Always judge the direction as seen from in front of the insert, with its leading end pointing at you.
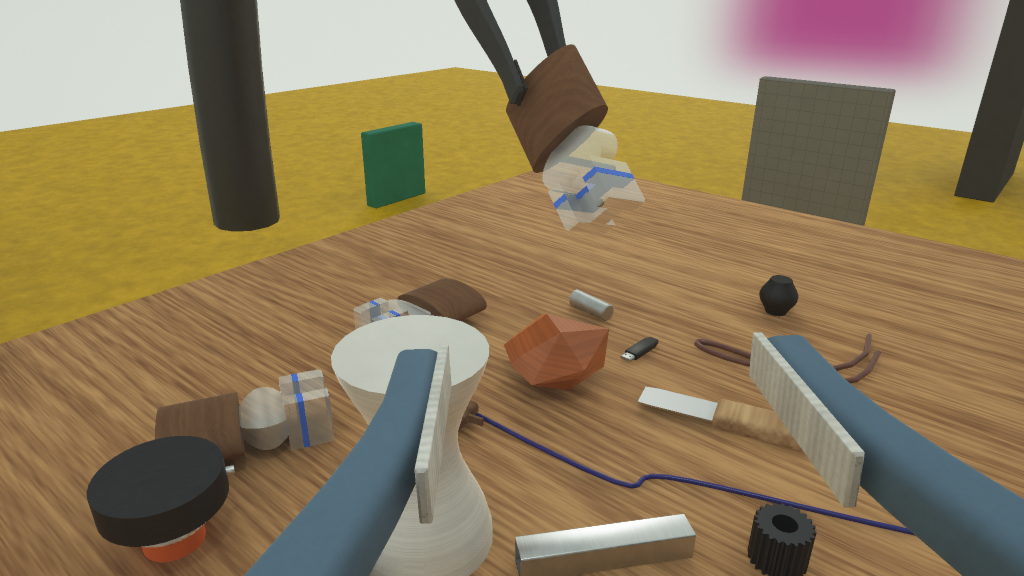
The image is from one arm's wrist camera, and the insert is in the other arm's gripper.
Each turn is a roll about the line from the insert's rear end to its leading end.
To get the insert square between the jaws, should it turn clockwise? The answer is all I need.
No
